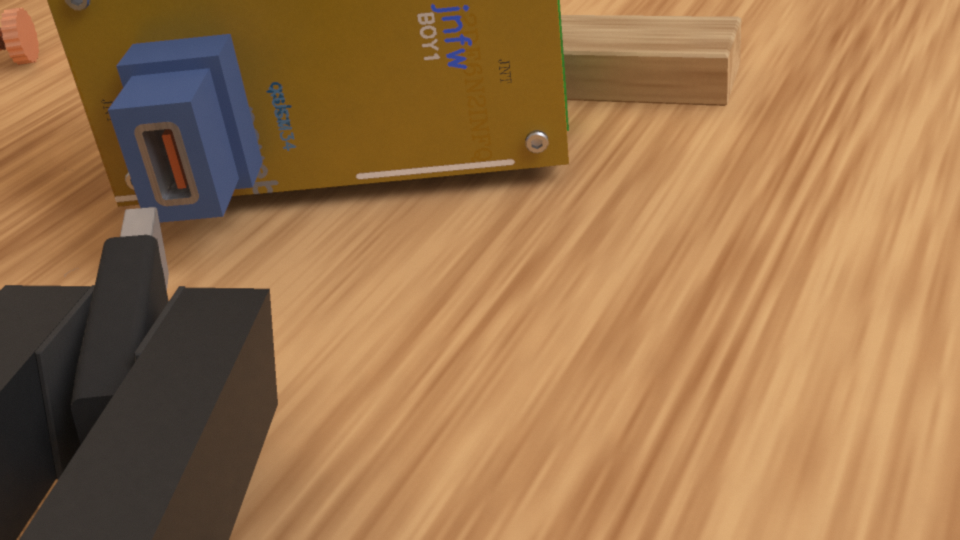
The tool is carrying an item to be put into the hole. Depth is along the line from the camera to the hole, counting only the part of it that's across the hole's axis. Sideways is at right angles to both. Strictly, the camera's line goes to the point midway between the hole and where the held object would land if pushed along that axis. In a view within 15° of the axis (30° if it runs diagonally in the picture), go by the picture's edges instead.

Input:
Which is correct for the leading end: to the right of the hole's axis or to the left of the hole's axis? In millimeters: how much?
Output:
Right, 2.7 mm
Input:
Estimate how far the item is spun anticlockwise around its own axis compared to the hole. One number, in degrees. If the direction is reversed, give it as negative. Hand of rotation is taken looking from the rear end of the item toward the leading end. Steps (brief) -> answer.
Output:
Across its leading end, its midline runs from (131, 243) to (163, 241)
Matched to the hole, that would run from (132, 245) to (162, 239)
So it's rolled about 7° clockwise
So: -7
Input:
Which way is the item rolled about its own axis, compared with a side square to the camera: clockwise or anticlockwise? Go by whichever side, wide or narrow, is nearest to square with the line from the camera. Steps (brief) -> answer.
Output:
Across its leading end, its midline runs from (131, 243) to (163, 241)
Square to the camera, that would run from (131, 240) to (163, 244)
So it's rolled about 16° anticlockwise
So: Anticlockwise
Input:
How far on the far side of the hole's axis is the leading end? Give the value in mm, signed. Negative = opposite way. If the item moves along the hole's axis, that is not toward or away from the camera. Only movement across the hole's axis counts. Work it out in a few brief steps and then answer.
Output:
Leading end at (147, 242), hole at (167, 164)
Gap along the axis ≈ 16.1 mm
Pushed straight in, it lands at (174, 189)
Its miss has a component of 18.7 px further from the camera
Scale that way ≈ 5.27 px/mm
Offset = 18.7 / 5.27 = 3.5 mm
So: 3.5
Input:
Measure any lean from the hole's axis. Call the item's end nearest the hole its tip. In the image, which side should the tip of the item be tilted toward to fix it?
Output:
Right
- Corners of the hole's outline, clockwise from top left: (141, 131), (171, 128), (192, 197), (163, 200)
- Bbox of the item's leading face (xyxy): [124, 206, 169, 277]
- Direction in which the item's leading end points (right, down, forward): [-0.17, -0.55, 0.82]
